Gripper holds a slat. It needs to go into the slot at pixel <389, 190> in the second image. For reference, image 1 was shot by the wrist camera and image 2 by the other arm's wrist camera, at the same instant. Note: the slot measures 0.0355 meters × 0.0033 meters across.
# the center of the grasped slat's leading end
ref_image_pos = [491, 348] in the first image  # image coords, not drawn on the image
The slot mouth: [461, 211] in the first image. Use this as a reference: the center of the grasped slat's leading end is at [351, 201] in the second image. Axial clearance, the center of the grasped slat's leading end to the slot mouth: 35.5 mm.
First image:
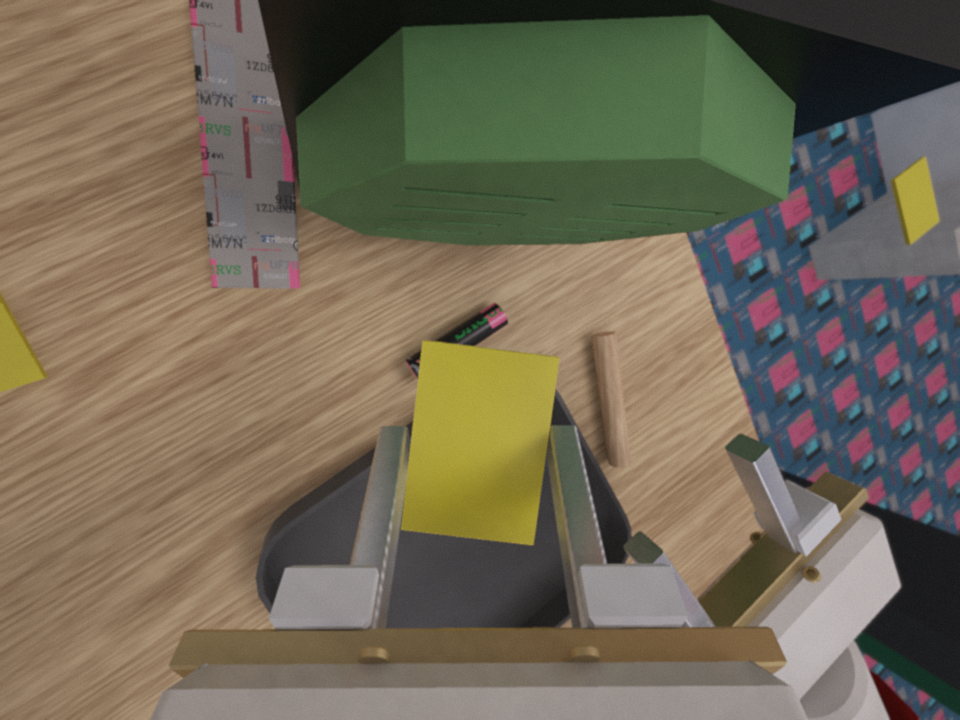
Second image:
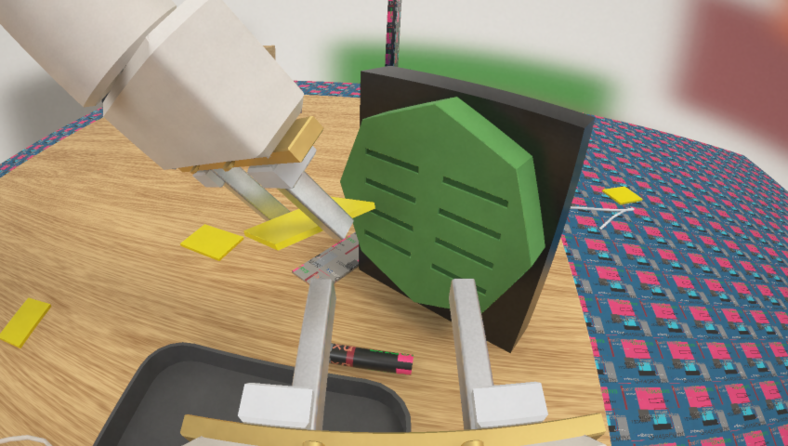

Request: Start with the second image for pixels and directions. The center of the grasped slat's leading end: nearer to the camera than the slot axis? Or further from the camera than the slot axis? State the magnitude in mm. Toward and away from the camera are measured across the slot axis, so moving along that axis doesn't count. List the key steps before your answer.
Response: The second image: leading end at [351, 201], slot at [389, 190]
The first image: leading end at [491, 348], slot at [461, 211]
Let g be the gap along the axis, d the offset away from the second image's camera, and s the offset downward in the second image
s ≈ -4.1 mm
In the second image it looks 18.4 mm out along the axis: 0.71 g + 0.7 d + 0.01 s = 18.4
In the first image it looks 7.4 mm across the axis (right is positive): -0.91 d + 0.41 s = 7.4
Solving: g = 35.8 mm, d = -10.0 mm
Answer: Nearer, 10.0 mm

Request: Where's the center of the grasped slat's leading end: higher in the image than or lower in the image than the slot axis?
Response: Higher

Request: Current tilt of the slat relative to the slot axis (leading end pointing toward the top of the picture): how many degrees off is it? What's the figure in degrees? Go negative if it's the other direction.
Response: -6

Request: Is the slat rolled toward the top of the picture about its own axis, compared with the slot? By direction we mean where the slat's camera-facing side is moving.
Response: Yes
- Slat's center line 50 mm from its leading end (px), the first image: [467, 534]
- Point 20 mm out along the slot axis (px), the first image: [461, 288]
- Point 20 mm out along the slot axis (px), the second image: [365, 203]
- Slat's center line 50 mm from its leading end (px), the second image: [258, 239]
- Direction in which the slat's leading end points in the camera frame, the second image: [0.72, -0.34, 0.61]
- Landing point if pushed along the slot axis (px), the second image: [396, 177]
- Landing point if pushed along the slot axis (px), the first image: [491, 205]
